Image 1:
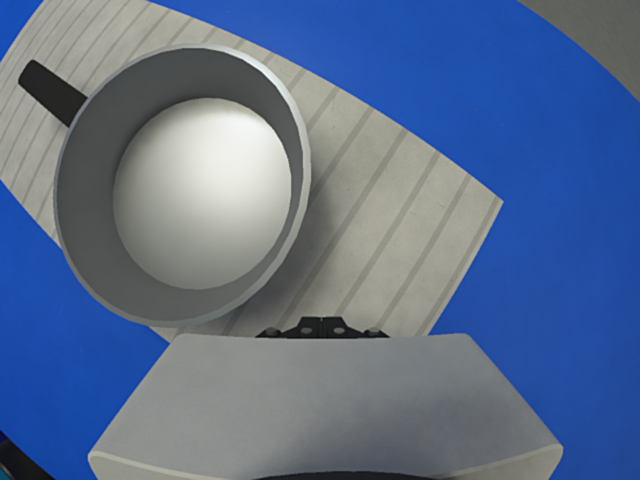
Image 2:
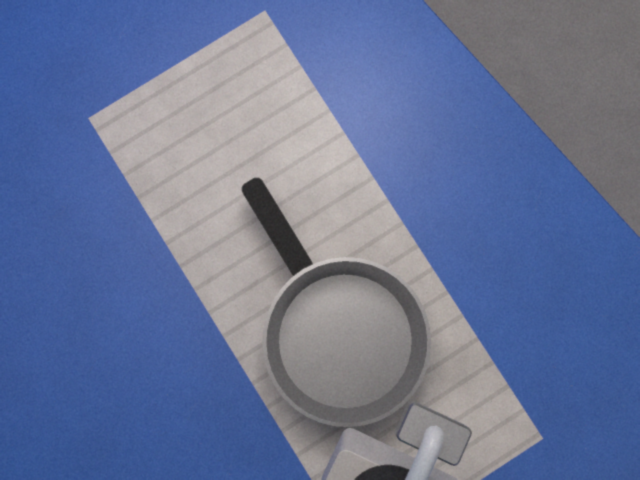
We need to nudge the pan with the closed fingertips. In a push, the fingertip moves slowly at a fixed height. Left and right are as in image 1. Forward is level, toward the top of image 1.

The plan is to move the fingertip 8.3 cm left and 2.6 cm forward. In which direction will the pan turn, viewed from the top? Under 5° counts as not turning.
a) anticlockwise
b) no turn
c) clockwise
c

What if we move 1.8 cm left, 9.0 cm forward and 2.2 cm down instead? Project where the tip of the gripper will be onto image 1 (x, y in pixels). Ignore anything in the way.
(288, 167)

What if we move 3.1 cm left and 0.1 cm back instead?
(259, 338)
